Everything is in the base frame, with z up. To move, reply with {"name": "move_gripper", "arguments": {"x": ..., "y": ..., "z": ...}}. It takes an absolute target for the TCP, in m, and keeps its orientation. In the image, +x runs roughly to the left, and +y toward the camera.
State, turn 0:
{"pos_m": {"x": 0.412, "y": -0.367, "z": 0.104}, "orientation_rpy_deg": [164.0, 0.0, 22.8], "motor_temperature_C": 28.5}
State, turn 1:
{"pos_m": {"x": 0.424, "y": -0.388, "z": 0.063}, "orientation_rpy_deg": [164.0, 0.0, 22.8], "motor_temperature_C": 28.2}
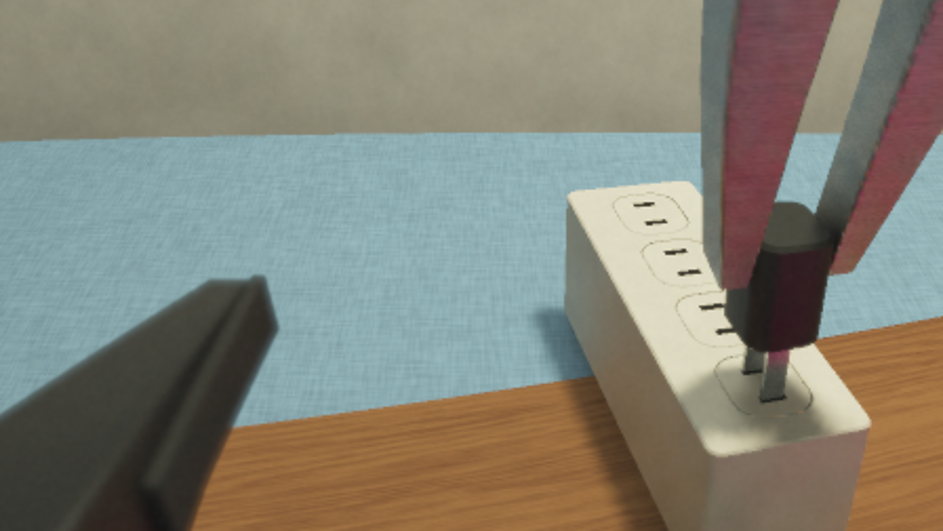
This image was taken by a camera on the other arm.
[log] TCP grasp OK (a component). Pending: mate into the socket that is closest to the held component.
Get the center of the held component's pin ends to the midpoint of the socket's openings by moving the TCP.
{"name": "move_gripper", "arguments": {"x": 0.424, "y": -0.388, "z": 0.063}}

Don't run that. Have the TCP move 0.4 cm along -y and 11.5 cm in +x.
{"name": "move_gripper", "arguments": {"x": 0.539, "y": -0.392, "z": 0.063}}

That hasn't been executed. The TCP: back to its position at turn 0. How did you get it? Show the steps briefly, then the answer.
Now at {"x": 0.424, "y": -0.388, "z": 0.063}
Move by {"x": -0.012, "y": 0.021, "z": 0.041}
x: 0.424 - 0.012 = 0.412
y: -0.388 + 0.021 = -0.367
z: 0.063 + 0.041 = 0.104
Answer: {"name": "move_gripper", "arguments": {"x": 0.412, "y": -0.367, "z": 0.104}}
